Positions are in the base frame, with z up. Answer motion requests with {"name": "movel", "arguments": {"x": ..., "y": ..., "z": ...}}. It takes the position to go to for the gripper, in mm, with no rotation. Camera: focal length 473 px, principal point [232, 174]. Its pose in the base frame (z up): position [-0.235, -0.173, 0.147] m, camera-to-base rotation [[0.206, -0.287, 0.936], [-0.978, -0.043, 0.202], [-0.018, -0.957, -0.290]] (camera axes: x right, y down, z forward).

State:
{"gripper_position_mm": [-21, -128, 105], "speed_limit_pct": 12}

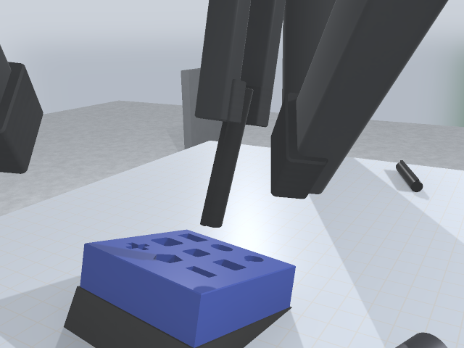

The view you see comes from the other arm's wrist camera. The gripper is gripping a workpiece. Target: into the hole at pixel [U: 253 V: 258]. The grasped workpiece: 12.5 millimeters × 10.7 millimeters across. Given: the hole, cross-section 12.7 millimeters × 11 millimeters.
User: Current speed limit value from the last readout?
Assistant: 12%
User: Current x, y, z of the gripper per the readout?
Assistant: [-21, -128, 105]
